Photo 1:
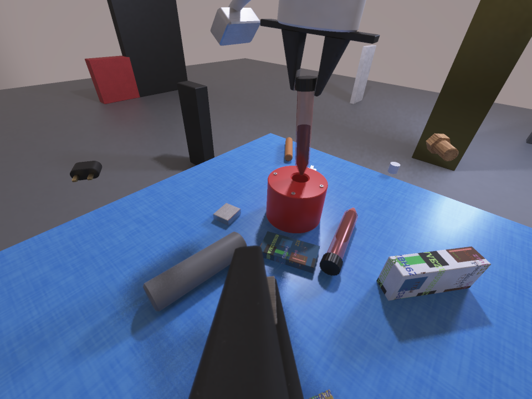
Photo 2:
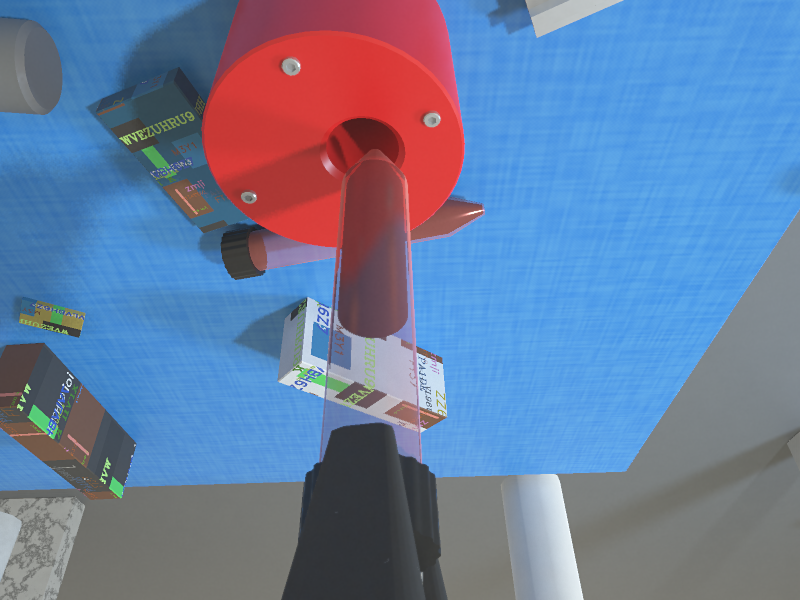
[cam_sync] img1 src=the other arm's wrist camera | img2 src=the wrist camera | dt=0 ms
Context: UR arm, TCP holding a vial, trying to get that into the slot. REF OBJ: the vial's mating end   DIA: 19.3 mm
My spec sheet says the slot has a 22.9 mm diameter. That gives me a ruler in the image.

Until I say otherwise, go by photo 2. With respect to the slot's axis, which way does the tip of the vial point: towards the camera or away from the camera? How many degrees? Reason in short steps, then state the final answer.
If it were straight, the vial would be seen about 37° from end-on
It's seen about 32° from end-on
Its rear end leans 37 - 32 = 5° towards the camera, so its tip points away from the camera
Final answer: away, 5°
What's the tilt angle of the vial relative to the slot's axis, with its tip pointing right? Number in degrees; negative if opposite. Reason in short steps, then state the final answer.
Tip at (375, 155)
50 mm back along its center line: (373, 263)
If it were straight, that would be at (375, 275)
The difference has a component of 1.7 px left
At about 3.92 px/mm, that's 1.7 / 3.92 = 0.4 mm
Its rear end leans asin(0.4 / 50) = 0° that way
Final answer: 0
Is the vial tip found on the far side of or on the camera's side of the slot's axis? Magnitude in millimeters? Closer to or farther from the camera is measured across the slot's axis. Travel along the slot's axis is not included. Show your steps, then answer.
Photo 2: tip at (375, 155), slot at (362, 153)
Photo 1: tip at (301, 174), slot at (300, 177)
Let g be the gap along the axis, d the offset away from photo 2's camera, and s the offset to the right in photo 2
s ≈ 3.9 mm
In photo 2 it looks 0.6 mm out along the axis: 0.6 g + 0.8 d - 0.01 s = 0.6
In photo 1 it looks 3.8 mm out along the axis: 0.85 g - 0.29 d + 0.44 s = 3.8
Solving: g = 2.2 mm, d = -0.8 mm
Final answer: camera's side, 0.8 mm
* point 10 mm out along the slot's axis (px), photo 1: (301, 171)
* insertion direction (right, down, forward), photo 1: [-0.03, 0.79, 0.61]
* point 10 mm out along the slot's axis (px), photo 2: (362, 173)
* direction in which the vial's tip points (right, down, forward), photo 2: [-0.02, -0.71, 0.70]
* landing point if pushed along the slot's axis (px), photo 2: (375, 151)
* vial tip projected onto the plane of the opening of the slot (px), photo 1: (301, 176)
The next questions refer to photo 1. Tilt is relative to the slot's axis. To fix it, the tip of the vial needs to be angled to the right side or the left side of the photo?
It needs to be angled to the left side.
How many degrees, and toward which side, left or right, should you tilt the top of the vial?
5 degrees, right
